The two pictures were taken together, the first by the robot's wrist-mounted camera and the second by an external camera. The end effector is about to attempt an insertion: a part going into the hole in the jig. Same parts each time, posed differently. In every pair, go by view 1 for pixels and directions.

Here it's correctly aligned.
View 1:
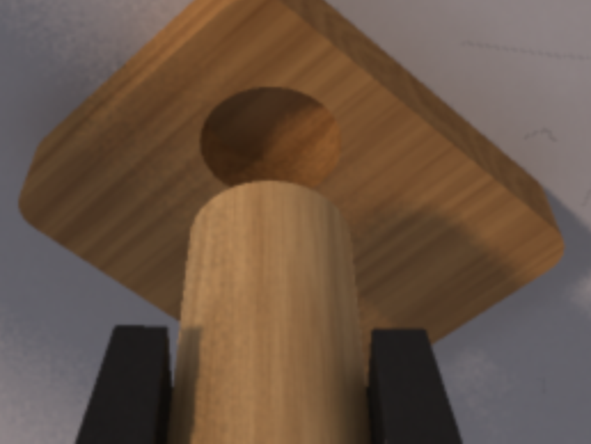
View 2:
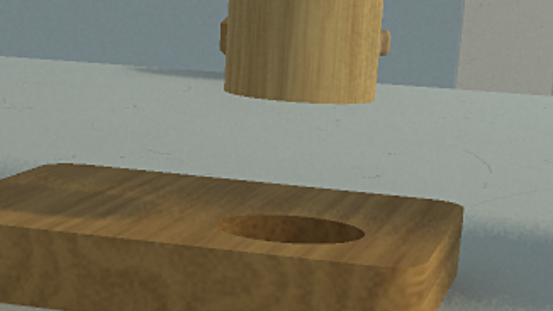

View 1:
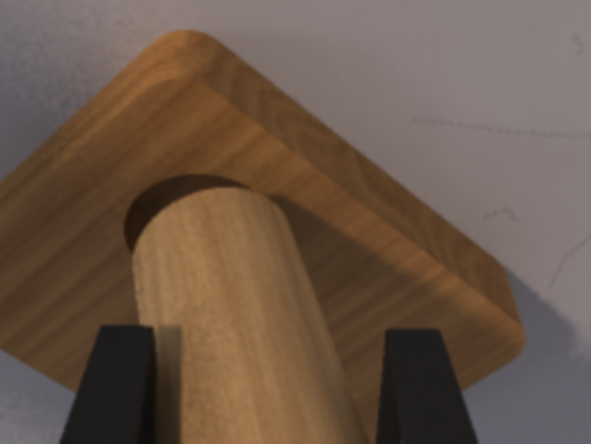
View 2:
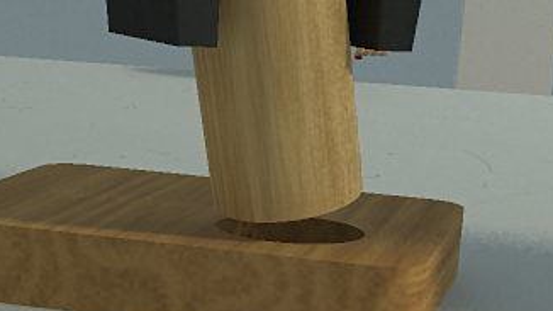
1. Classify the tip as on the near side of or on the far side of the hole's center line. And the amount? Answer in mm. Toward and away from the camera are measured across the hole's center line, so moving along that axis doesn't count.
3 mm to the near side
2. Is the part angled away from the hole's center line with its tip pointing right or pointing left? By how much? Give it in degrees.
13.8 deg left
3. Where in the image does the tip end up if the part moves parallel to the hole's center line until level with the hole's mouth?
[215, 221]

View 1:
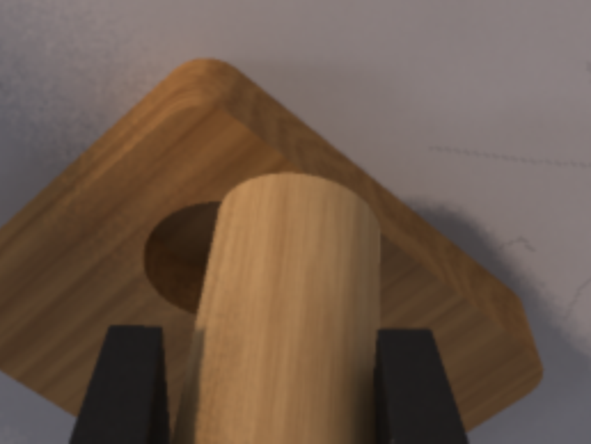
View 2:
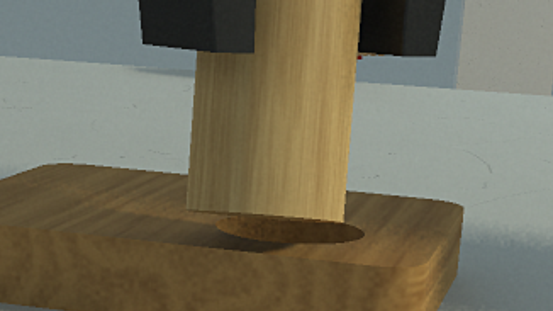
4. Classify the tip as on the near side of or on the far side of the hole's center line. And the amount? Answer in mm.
11 mm to the near side
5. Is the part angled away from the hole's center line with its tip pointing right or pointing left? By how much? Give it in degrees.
6.5 deg right
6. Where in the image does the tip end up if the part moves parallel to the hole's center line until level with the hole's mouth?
[297, 205]

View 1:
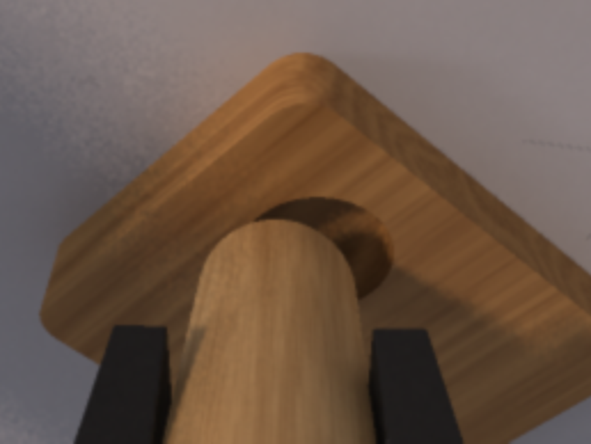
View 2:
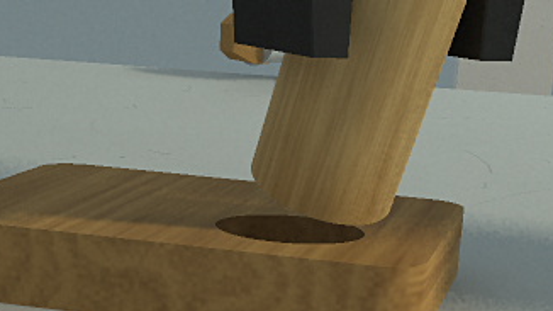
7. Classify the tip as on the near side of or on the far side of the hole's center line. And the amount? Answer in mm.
1 mm to the far side
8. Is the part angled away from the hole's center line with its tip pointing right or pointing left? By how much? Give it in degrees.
0.8 deg right
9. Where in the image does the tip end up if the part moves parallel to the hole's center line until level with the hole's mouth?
[276, 261]
